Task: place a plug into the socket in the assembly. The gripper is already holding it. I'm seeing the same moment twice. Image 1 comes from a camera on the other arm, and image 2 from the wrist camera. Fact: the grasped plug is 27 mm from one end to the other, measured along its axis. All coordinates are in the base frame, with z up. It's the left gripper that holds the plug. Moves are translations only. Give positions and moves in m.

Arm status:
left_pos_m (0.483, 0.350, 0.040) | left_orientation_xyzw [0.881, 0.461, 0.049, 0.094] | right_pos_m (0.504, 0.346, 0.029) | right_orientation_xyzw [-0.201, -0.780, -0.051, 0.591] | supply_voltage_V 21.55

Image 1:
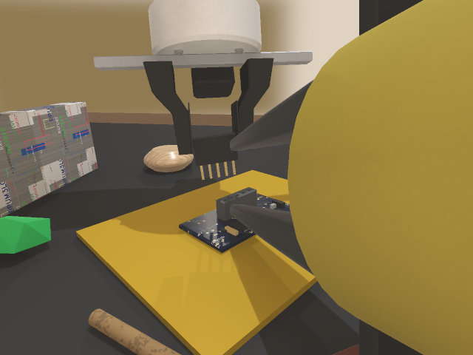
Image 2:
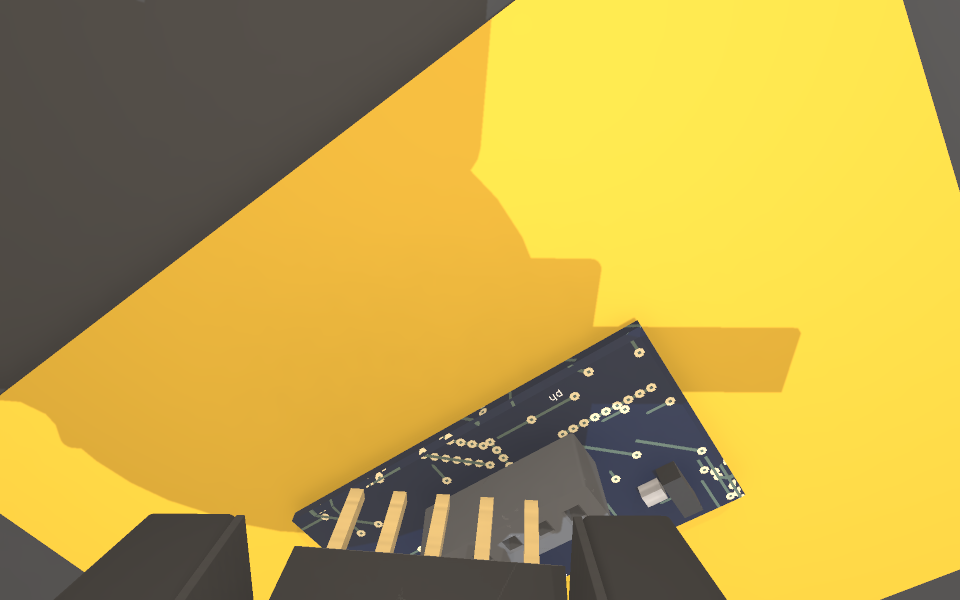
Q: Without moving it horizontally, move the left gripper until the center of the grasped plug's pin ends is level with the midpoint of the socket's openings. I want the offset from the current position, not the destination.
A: (0.000, 0.000, -0.007)

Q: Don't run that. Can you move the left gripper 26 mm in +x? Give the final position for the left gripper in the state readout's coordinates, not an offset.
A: (0.509, 0.350, 0.040)

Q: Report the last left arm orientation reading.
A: [0.881, 0.461, 0.049, 0.094]
